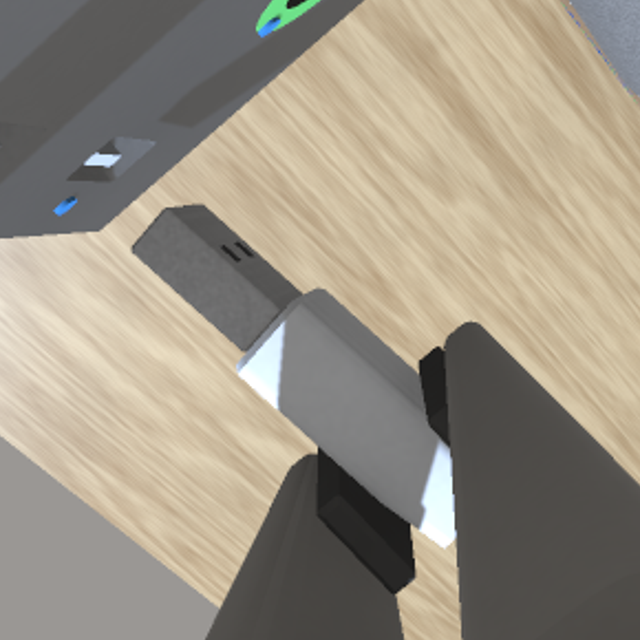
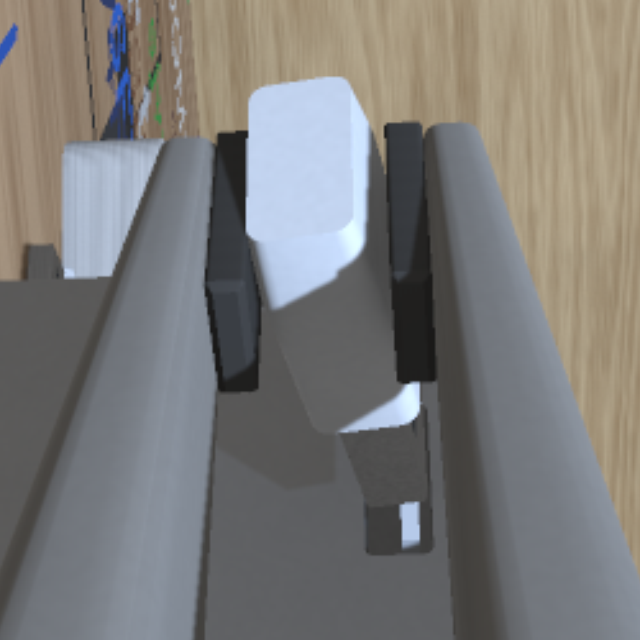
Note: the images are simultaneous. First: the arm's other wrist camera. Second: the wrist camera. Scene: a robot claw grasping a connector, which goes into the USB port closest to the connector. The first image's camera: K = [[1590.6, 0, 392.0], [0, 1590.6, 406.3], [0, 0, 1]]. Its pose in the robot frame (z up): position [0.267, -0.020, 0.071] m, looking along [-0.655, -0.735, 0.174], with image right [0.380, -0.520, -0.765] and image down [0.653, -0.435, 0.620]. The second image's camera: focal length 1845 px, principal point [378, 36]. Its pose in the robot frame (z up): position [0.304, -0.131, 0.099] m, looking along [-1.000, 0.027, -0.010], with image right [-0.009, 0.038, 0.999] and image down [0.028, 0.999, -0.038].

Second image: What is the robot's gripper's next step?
Tilt the connector's rear end 9° right, pivoting on its tip. Then push it straight in.
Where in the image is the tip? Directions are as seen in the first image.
[166, 224]
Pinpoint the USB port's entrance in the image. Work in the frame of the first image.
[113, 160]
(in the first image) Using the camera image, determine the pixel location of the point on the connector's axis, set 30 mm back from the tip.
[445, 475]
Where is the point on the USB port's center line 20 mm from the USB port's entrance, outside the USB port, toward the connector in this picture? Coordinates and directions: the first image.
[273, 354]
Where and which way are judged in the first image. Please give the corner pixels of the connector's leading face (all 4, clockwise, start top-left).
[165, 205], [201, 201], [167, 241], [127, 250]
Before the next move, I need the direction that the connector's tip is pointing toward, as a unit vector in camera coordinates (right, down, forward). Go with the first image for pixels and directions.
[-0.74, -0.67, -0.02]
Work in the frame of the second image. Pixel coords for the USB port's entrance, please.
[396, 477]
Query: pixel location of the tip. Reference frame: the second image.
[395, 433]
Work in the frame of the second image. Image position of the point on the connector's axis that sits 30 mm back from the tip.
[310, 188]
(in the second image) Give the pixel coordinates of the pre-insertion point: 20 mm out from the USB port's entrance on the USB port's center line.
[389, 336]
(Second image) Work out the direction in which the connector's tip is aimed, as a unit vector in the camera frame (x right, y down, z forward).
[0.18, 0.67, 0.72]
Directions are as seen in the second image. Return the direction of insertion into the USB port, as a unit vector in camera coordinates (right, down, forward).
[0.03, 0.67, 0.75]
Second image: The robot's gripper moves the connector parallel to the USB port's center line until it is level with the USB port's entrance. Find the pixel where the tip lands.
[397, 476]
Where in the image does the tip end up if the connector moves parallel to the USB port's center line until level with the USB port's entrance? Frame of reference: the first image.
[113, 160]
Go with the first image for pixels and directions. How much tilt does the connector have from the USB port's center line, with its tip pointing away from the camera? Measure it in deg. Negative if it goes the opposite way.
+1
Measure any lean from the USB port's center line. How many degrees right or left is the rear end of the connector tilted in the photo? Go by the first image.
9° right.
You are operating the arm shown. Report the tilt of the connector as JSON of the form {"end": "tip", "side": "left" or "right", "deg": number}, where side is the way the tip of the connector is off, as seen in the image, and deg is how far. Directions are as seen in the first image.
{"end": "tip", "side": "left", "deg": 9}
